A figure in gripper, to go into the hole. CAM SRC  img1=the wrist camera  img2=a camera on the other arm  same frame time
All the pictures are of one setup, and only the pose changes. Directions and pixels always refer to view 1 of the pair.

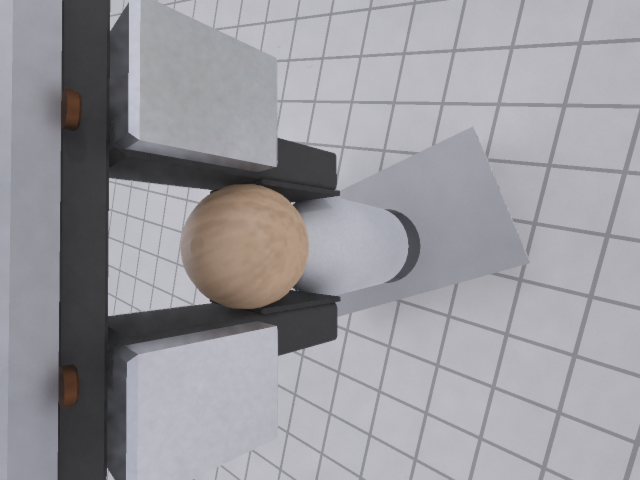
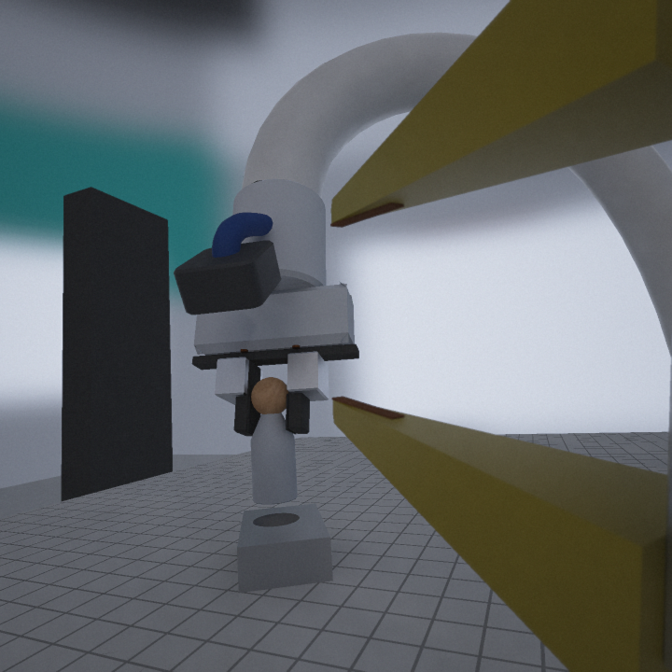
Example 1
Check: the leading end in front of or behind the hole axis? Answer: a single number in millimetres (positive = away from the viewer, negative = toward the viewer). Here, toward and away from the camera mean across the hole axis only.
0.0

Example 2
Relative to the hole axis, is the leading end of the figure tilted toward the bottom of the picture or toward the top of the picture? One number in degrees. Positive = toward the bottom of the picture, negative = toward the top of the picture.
0

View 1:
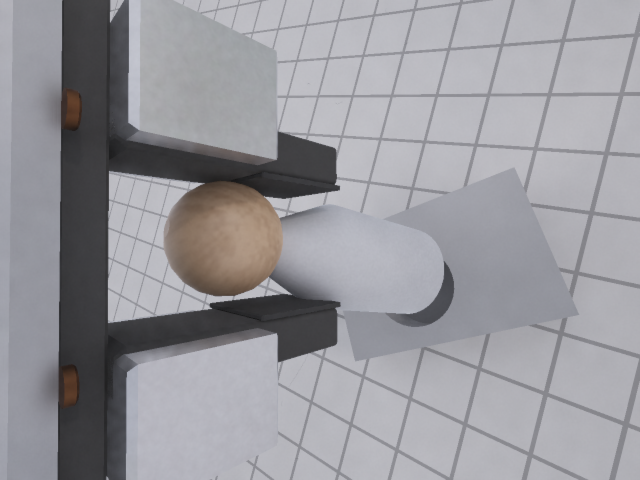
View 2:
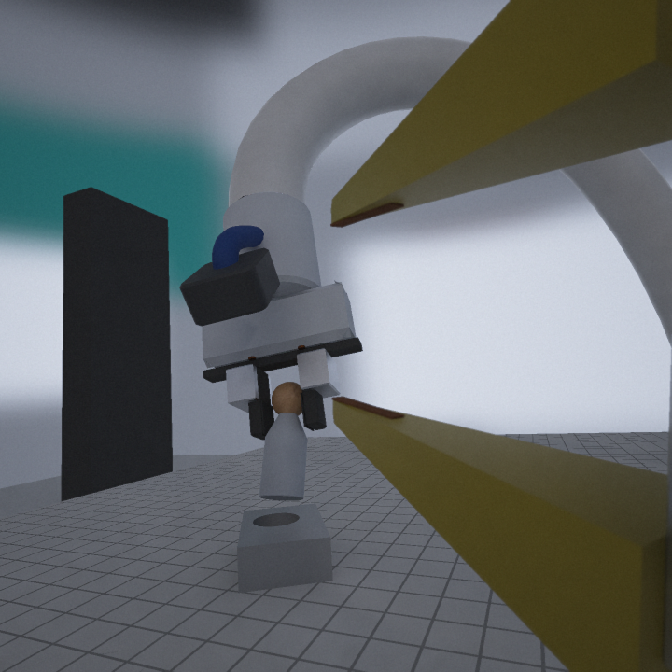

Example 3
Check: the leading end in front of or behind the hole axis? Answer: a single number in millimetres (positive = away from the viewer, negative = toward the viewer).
-1.2

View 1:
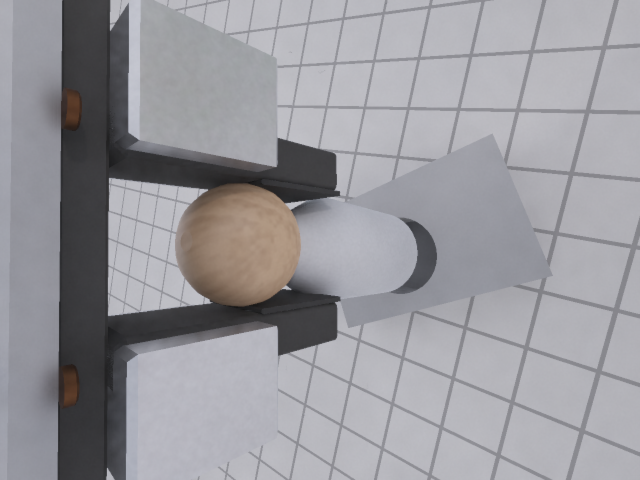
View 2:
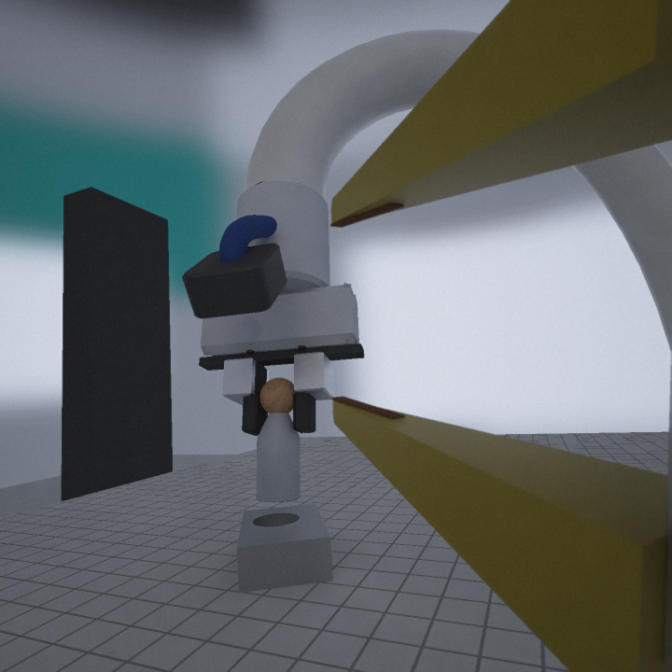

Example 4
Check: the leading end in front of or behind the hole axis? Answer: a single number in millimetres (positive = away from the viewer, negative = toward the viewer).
2.2

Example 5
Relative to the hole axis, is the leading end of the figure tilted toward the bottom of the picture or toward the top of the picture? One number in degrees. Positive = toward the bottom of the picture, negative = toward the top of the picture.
2

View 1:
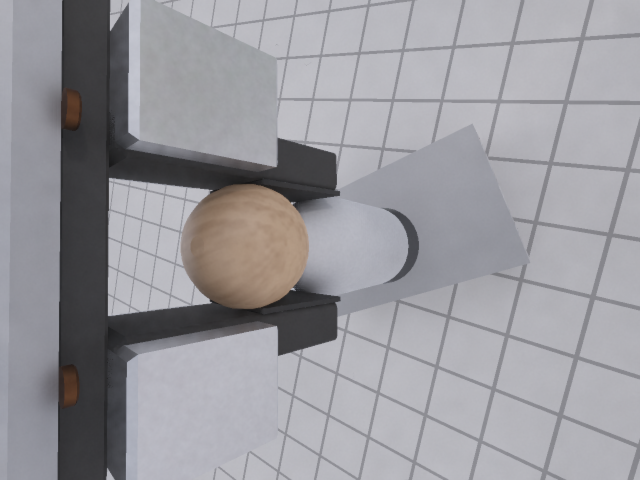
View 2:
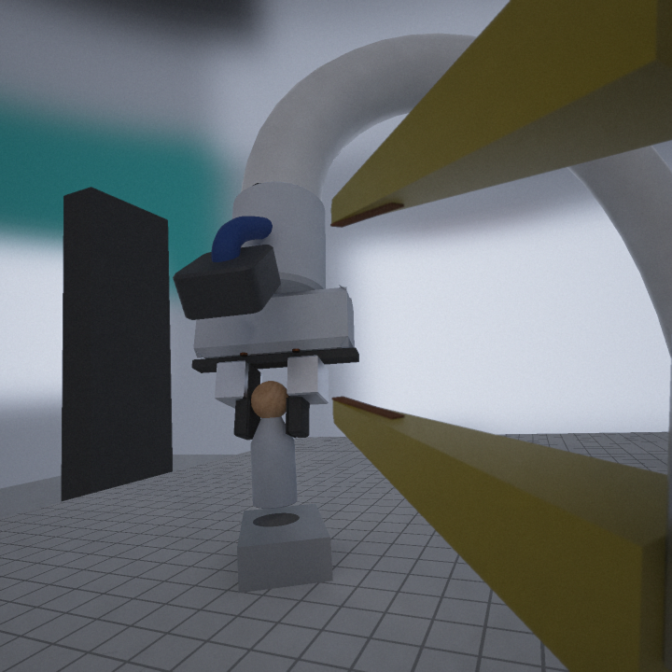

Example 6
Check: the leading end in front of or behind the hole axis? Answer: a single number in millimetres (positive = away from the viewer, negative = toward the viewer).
0.1

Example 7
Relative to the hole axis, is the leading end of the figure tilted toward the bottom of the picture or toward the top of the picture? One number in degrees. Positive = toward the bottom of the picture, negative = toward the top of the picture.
0

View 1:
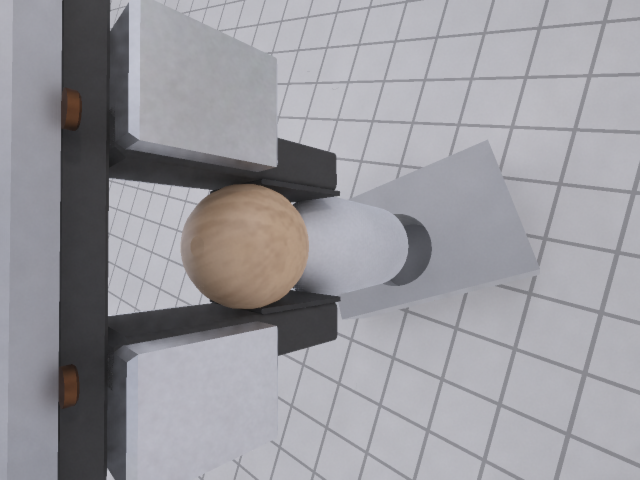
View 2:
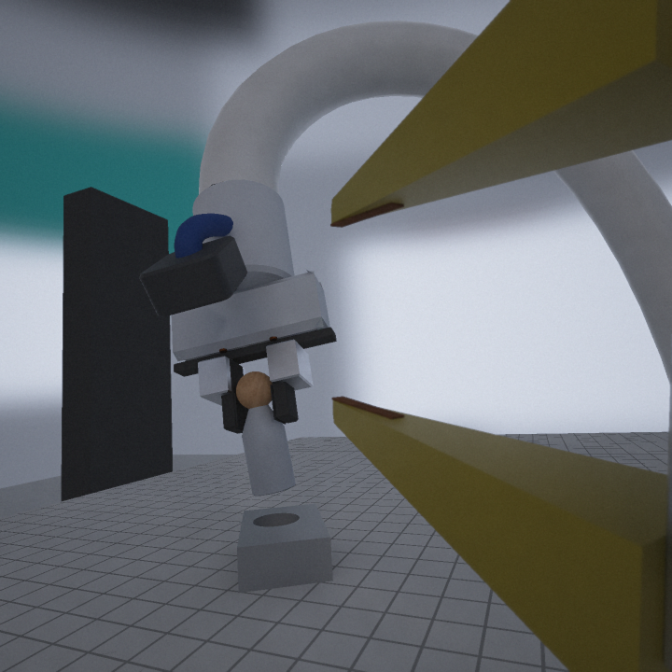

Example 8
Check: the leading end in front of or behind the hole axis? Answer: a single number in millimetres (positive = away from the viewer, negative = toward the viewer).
2.0

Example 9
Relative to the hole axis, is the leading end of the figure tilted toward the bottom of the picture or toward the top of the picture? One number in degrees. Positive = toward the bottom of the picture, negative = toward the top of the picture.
-8

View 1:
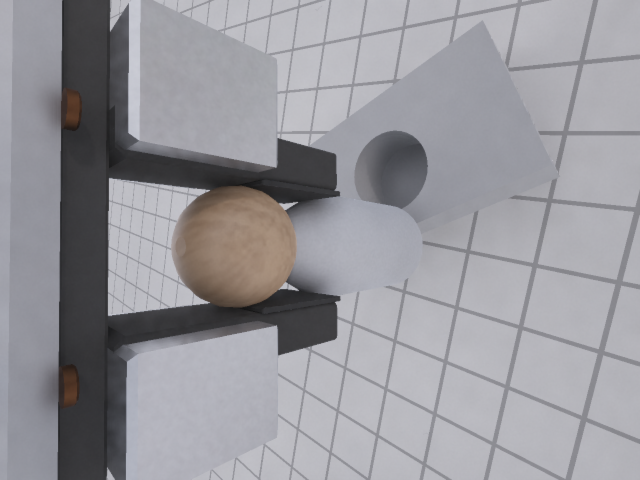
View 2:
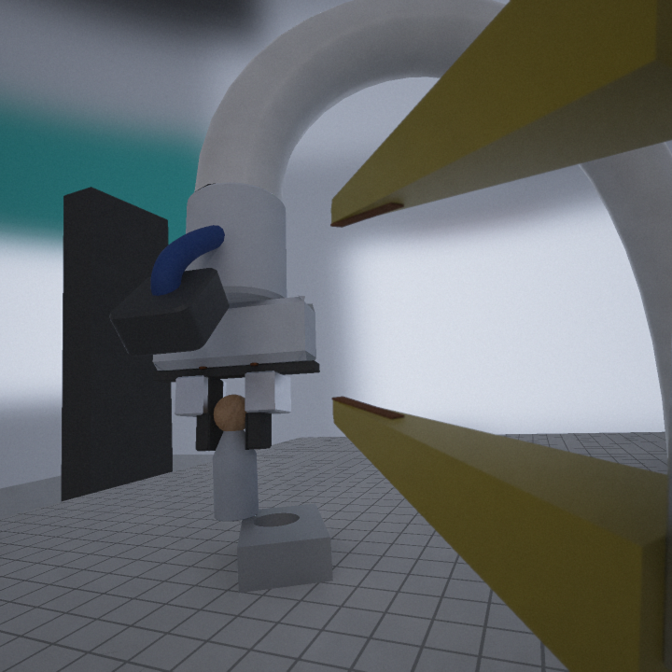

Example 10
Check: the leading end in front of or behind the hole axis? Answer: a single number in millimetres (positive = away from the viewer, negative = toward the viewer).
-5.4

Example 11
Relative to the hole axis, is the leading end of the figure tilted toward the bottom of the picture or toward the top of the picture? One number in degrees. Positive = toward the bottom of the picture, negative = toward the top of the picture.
0
